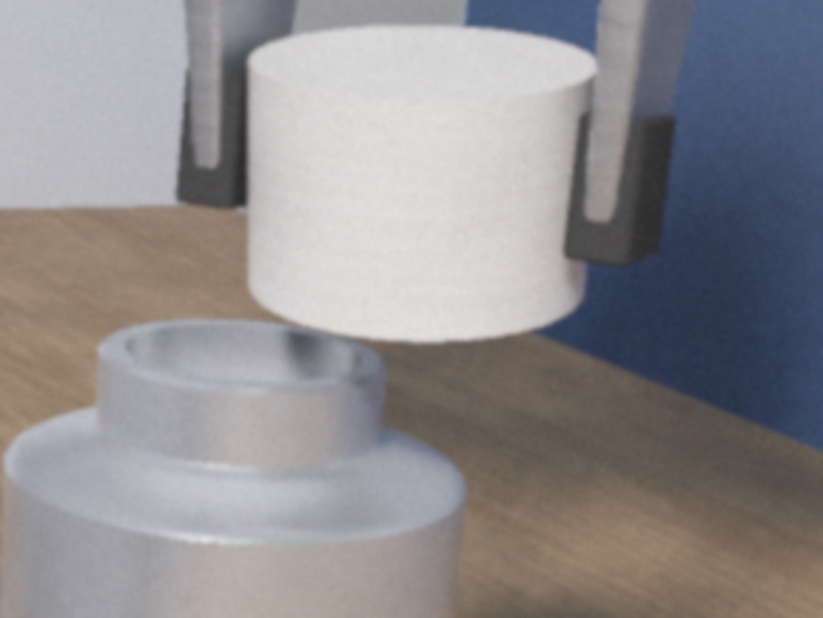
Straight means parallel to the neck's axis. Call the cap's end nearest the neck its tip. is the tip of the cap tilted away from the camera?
yes
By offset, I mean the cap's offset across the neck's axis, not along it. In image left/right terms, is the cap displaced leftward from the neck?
No
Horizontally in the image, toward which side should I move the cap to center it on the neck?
The left.
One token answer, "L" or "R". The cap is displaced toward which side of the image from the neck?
R
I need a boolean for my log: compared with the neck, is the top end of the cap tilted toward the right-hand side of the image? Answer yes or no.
no
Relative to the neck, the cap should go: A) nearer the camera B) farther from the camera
B
